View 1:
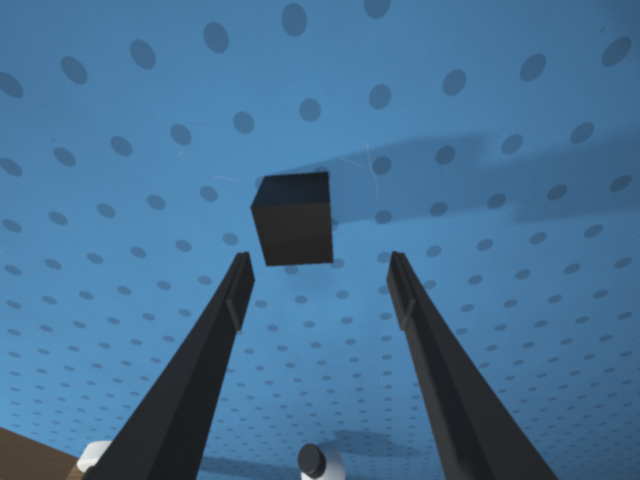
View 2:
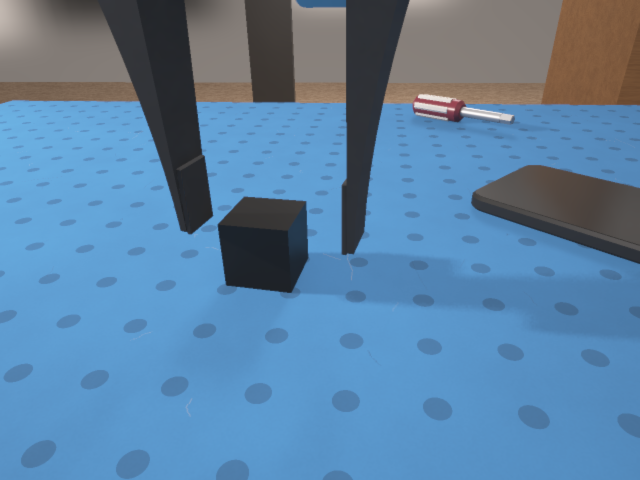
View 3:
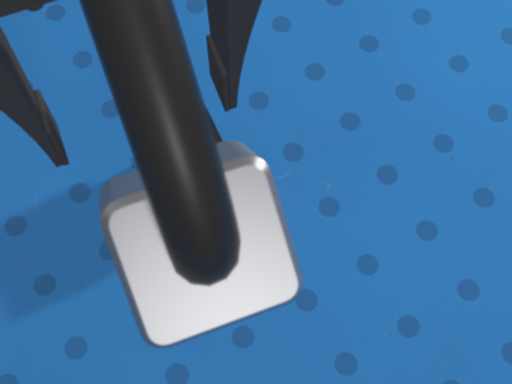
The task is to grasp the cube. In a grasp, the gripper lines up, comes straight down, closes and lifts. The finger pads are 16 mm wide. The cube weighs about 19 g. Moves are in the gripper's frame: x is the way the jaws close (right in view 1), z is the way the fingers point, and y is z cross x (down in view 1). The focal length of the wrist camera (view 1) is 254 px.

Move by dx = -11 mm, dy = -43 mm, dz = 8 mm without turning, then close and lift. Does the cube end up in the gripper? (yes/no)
no

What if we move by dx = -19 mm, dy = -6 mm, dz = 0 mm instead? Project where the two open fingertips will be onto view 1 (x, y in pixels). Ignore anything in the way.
(203, 255) and (344, 255)

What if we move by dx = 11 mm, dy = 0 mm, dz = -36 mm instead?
(264, 348) and (453, 348)
